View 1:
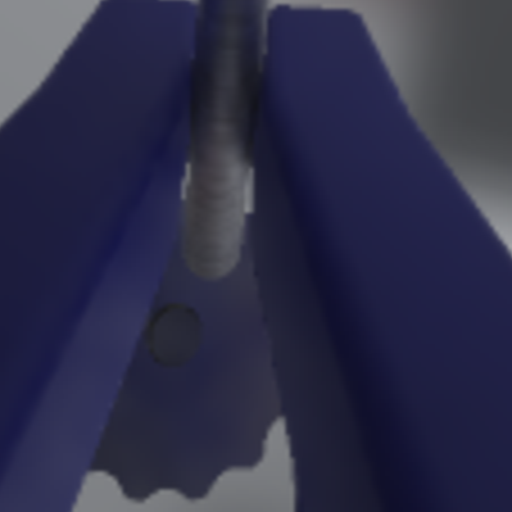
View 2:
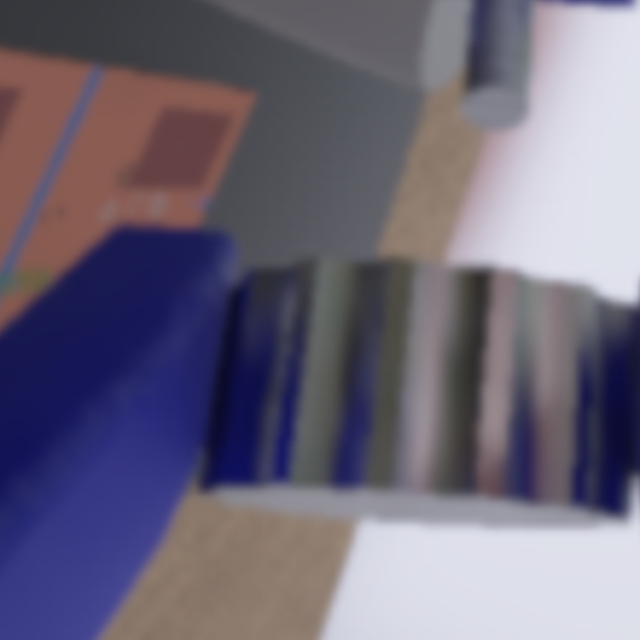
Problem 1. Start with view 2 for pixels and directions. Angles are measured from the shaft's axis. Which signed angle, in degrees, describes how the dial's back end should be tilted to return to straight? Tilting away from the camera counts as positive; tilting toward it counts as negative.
-20°
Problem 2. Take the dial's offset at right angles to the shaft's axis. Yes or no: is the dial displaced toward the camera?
Yes
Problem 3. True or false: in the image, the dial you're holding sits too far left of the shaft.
True
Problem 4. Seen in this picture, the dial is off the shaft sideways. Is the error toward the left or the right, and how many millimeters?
Toward the left, 3.3 mm
